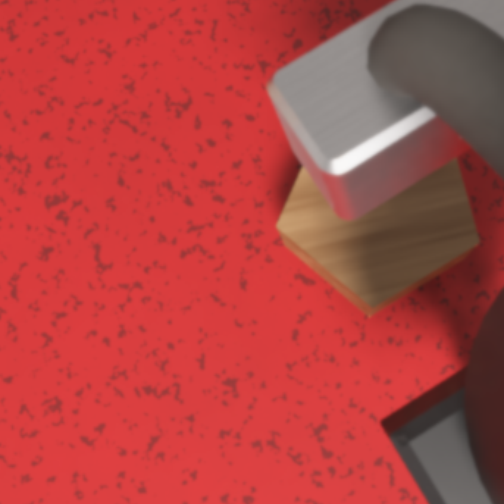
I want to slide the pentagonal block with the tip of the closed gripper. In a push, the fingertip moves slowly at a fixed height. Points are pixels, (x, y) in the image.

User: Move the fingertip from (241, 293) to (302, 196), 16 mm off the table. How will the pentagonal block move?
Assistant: It slides, and turns clockwise by about 30° (seen from above).
